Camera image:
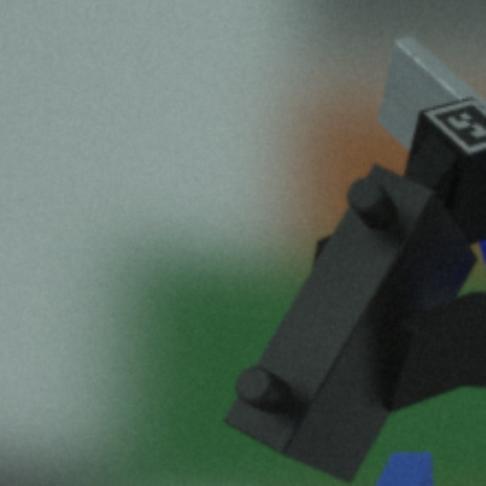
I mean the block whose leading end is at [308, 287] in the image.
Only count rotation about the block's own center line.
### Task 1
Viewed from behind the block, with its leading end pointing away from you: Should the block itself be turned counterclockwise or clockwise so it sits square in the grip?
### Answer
Counterclockwise
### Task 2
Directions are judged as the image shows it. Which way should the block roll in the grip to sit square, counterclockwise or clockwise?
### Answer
Clockwise
